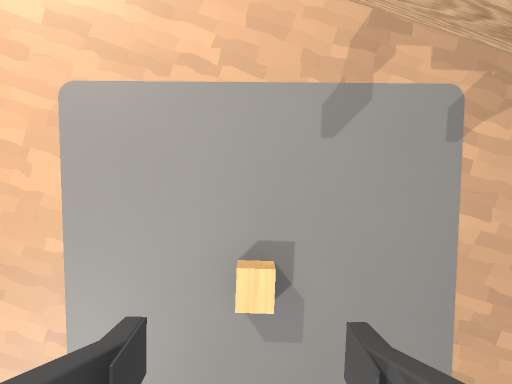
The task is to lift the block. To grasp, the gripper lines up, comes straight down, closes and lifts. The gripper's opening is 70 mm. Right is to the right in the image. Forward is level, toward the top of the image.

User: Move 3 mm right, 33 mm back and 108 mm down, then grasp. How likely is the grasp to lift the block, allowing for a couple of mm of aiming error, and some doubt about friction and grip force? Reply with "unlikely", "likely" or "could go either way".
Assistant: likely

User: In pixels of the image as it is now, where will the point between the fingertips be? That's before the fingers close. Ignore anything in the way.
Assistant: [253, 311]

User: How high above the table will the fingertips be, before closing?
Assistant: 12 mm
